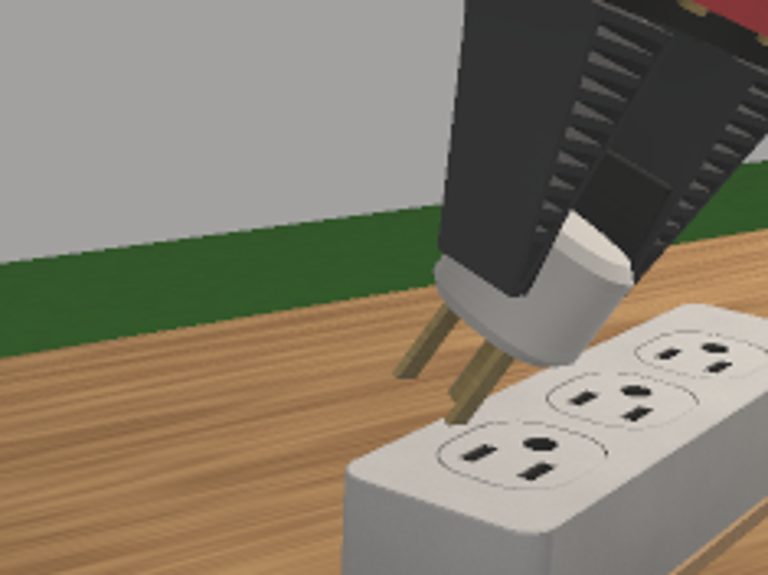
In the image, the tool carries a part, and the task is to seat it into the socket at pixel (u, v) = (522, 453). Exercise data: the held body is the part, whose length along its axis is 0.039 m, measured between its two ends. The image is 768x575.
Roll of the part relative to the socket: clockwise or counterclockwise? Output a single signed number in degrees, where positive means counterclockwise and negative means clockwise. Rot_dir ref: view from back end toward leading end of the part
2

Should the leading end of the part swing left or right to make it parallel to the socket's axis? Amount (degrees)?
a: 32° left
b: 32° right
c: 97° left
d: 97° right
b

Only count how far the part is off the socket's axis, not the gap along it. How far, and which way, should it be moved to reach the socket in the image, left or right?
15.0 mm right

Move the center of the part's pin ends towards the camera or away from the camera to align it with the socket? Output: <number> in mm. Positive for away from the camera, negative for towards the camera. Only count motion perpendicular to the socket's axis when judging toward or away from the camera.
10.7
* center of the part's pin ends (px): (442, 400)
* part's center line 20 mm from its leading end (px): (508, 310)
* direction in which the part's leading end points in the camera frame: [-0.59, 0.79, 0.13]
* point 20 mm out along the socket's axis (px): (529, 351)
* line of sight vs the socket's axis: 67°
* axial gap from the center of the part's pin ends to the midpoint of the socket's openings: 13.8 mm
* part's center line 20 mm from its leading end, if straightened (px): (447, 291)
